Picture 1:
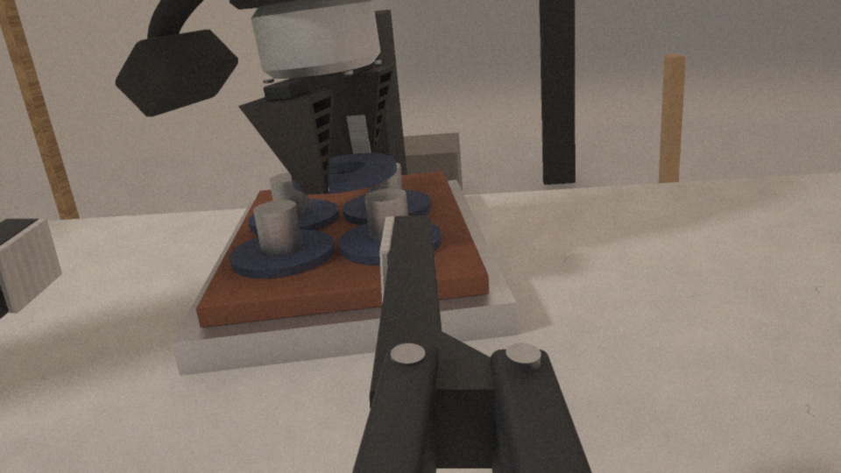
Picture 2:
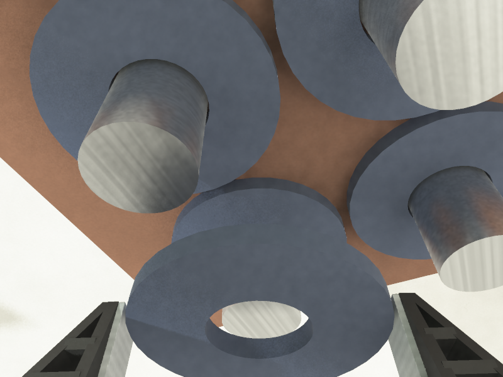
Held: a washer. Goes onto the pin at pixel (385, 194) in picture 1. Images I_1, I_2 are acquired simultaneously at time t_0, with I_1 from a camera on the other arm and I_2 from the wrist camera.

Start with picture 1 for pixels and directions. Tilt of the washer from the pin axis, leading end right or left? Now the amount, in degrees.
2.1 degrees right

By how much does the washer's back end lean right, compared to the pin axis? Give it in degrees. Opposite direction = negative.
-2.1

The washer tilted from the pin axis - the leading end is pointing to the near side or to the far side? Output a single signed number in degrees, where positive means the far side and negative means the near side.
0.6

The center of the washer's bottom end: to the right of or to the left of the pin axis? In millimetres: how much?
18.1 mm left

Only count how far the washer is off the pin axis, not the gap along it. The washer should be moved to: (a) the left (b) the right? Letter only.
b

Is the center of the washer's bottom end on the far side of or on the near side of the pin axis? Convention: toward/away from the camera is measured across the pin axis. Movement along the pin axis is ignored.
Far side

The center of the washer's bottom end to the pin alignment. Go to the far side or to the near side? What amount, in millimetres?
7.5 mm to the near side
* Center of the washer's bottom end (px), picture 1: (345, 176)
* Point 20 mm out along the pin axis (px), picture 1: (380, 154)
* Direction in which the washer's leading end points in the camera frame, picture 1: [0.12, 0.92, 0.37]
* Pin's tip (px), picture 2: (261, 320)
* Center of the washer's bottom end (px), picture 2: (258, 311)
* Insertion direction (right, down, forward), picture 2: [-0.02, -0.67, 0.74]
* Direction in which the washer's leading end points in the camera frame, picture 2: [0.01, -0.65, 0.76]
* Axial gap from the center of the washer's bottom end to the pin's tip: 9.1 mm
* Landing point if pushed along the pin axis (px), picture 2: (257, 274)
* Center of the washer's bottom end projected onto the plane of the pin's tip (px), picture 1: (347, 194)

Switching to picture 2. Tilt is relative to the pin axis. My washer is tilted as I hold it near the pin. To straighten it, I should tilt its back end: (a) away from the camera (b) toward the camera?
a

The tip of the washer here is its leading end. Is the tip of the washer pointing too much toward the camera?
No

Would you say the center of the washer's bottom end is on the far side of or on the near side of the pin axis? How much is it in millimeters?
19.6 mm to the near side

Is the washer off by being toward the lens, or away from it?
Toward the lens, 19.6 mm.
